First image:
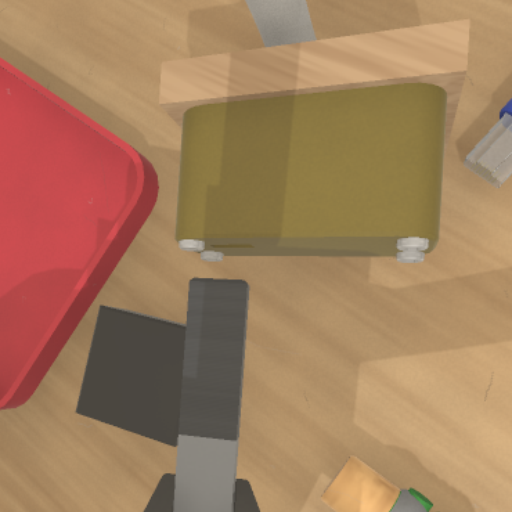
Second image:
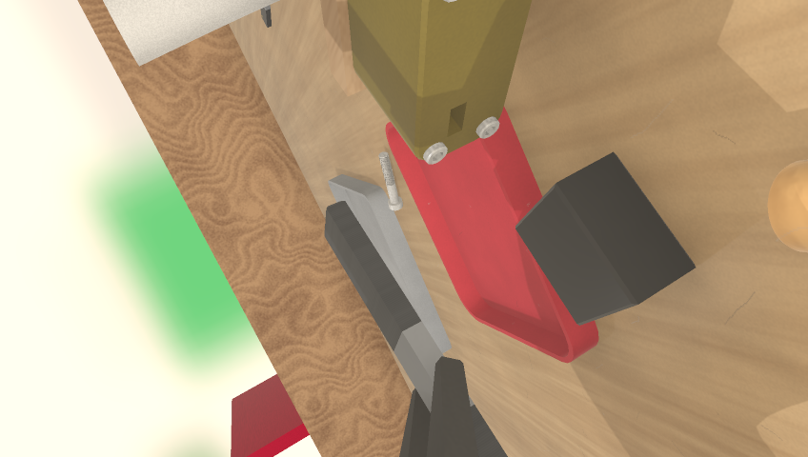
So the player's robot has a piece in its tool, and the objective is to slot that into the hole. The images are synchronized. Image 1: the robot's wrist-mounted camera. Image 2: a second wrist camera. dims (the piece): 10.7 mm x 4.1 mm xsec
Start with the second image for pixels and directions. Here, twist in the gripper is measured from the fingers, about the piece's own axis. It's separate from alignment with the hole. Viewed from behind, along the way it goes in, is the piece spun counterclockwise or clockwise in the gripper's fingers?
counterclockwise

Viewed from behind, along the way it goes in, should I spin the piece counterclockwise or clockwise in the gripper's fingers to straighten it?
clockwise

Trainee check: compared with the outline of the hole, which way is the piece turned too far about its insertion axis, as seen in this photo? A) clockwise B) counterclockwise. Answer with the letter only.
A

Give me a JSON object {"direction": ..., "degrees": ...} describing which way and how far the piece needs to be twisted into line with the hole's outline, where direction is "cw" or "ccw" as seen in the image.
{"direction": "ccw", "degrees": 9}

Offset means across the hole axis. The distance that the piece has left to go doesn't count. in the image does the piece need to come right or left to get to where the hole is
right

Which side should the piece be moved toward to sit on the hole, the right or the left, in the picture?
right

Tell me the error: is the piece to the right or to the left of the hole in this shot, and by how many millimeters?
To the left, 34.7 millimeters

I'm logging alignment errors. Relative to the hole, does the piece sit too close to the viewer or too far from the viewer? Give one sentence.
It sits too close to the viewer.
